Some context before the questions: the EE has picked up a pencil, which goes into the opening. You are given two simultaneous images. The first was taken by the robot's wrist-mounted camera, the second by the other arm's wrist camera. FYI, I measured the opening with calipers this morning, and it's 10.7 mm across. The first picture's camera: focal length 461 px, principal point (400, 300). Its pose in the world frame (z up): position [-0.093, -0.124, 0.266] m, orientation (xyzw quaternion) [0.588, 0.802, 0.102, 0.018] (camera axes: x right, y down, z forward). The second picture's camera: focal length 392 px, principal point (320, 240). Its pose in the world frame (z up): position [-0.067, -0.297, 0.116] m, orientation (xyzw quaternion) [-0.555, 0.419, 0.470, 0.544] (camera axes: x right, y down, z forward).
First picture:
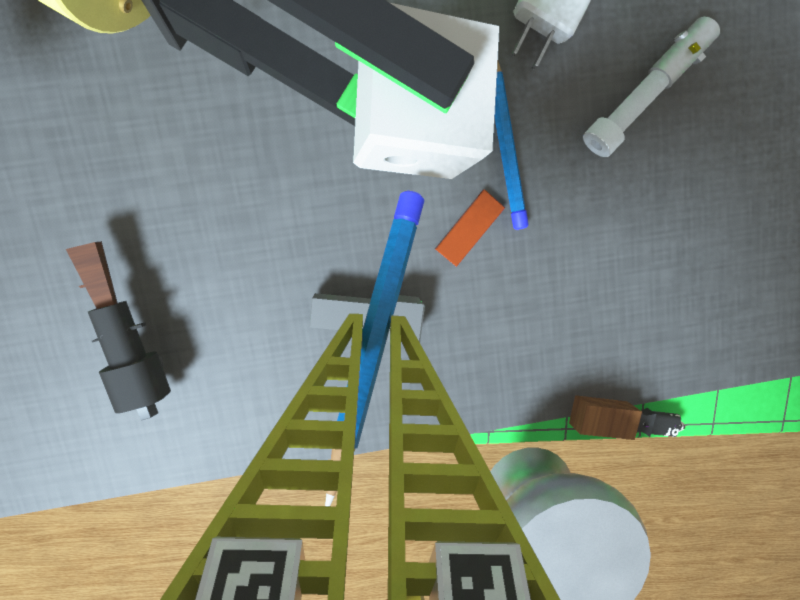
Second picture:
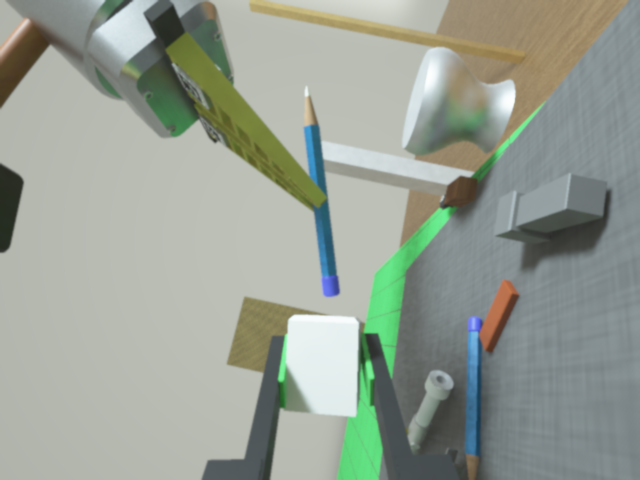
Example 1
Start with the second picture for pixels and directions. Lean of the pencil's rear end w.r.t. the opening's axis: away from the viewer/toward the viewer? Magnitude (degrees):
13° toward
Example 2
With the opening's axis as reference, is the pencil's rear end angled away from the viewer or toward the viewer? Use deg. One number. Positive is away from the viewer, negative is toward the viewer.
-13
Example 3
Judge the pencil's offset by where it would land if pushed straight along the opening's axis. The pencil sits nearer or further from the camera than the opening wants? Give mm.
Further, 5 mm.
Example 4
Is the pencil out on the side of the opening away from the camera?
Yes
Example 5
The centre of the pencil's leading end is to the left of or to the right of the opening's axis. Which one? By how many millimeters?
2 mm right
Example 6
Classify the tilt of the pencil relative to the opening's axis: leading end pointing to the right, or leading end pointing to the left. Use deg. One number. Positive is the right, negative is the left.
9
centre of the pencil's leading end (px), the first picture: (413, 195)
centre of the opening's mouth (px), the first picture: (400, 161)
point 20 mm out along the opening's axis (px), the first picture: (397, 223)
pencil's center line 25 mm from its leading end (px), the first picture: (393, 266)
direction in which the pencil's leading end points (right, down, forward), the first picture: [0.26, -0.95, 0.18]
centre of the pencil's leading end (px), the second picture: (331, 295)
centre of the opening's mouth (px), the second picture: (326, 316)
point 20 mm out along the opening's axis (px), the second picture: (328, 274)
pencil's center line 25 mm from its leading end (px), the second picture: (325, 244)
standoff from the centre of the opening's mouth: 10 mm
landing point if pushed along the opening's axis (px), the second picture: (331, 316)
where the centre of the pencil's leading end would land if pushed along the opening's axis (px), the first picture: (414, 164)
